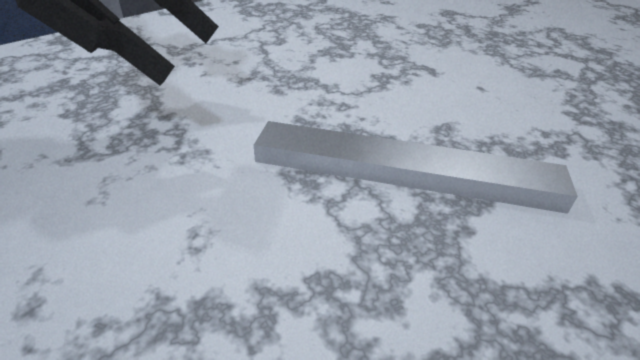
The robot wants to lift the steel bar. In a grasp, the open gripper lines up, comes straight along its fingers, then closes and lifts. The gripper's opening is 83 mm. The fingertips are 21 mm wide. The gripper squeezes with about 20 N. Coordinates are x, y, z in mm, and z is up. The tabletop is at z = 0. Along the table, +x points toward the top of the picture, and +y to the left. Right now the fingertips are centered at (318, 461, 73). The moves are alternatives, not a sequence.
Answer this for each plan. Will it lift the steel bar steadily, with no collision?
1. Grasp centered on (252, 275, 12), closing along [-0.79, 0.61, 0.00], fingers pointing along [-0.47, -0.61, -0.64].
No.
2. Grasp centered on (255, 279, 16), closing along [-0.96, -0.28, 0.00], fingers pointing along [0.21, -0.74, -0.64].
No.
